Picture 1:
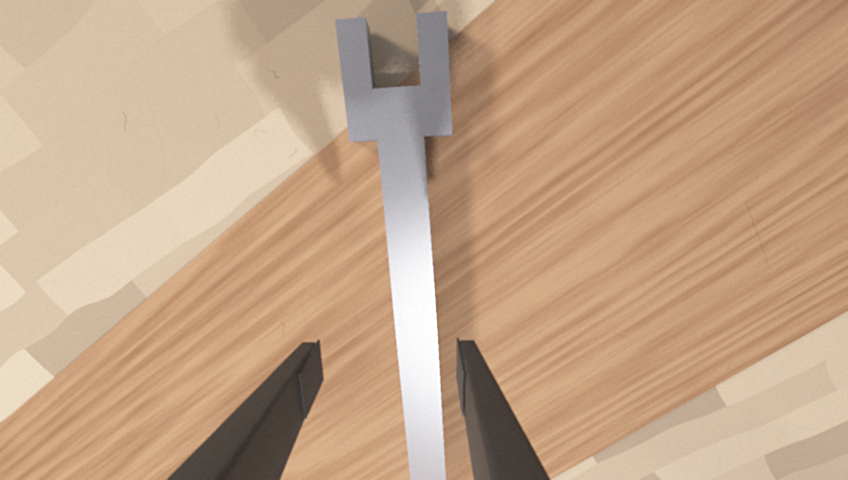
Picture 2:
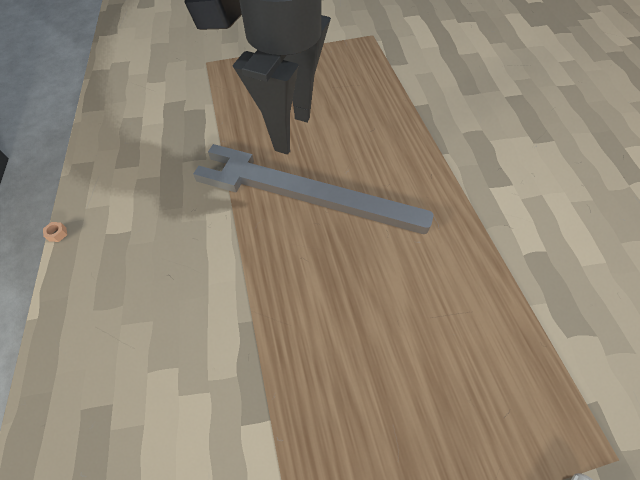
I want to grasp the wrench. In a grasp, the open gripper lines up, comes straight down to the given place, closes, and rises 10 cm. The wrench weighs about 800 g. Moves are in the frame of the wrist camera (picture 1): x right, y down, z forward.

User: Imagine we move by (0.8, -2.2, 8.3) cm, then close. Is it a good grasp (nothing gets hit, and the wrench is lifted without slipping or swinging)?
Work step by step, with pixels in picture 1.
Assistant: Open fingertips: (381, 267) and (455, 266)
Their height above the table: 0.8 cm
Way in: clear.
The fingers overlap it by 0.6 cm from their tips.
Width at the pads: 2.3 cm
Once gripped, the pads press on it head-on.
Weight: about 800 g
Center of mass: (412, 272), 0.3 cm horizontally from the middle of where it's gripped
The pads can hold that.
Answer: Yes

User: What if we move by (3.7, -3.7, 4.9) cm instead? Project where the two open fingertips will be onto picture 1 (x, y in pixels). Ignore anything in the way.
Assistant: (433, 241) and (524, 240)

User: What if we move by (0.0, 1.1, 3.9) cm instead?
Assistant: (350, 352) and (447, 351)
